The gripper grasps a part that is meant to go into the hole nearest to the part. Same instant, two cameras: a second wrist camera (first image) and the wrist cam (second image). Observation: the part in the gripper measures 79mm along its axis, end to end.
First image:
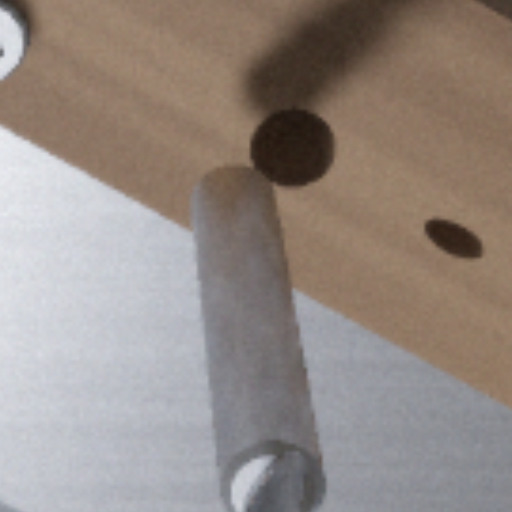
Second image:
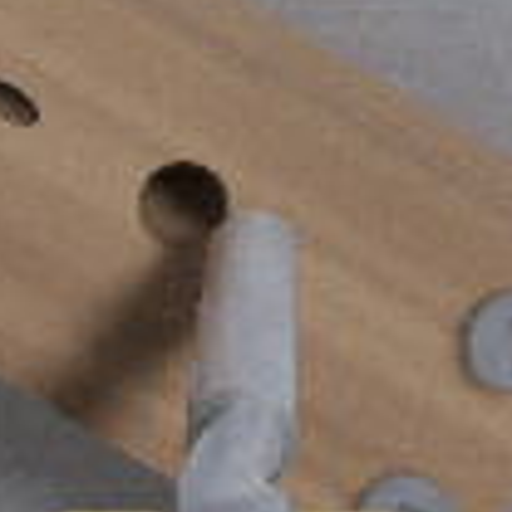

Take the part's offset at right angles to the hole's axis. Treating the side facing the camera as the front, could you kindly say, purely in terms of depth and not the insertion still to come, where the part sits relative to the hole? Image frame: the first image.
In front of it
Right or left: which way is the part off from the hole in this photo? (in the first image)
It's off to the left.
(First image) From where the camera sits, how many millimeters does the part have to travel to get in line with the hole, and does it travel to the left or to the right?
4.4 mm, to the right
